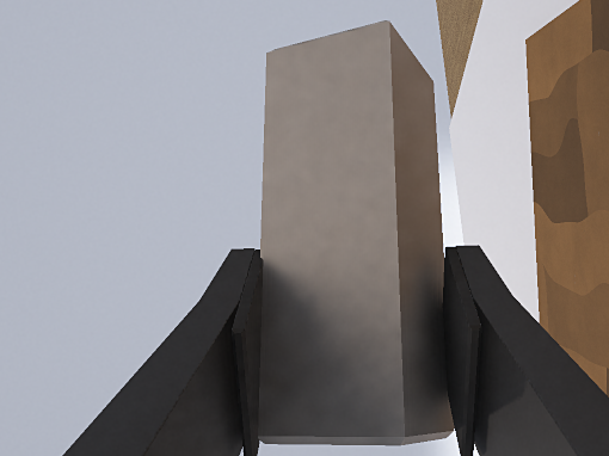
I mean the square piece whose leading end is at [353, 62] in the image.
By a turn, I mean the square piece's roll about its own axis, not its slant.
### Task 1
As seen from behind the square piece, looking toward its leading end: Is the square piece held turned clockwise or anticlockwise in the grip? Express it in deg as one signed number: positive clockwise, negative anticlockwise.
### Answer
-24
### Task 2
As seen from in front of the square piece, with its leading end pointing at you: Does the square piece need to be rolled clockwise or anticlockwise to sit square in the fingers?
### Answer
anticlockwise
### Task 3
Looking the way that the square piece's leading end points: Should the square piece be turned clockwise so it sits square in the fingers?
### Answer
yes
